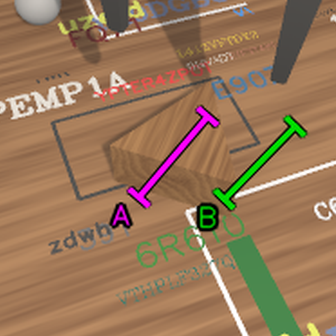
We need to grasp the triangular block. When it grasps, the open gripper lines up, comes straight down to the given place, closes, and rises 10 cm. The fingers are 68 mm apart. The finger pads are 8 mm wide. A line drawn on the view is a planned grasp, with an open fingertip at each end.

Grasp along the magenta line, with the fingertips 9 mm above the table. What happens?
A finger hits the triangular block on the way in.
